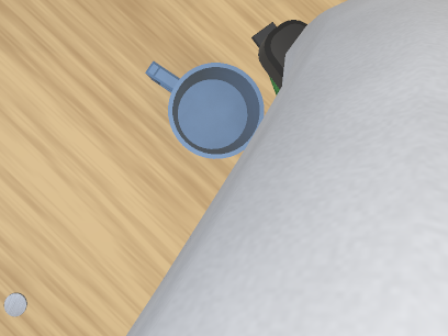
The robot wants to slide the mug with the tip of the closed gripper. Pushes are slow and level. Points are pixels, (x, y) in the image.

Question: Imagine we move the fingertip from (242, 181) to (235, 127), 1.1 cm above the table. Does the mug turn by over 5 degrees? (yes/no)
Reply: yes
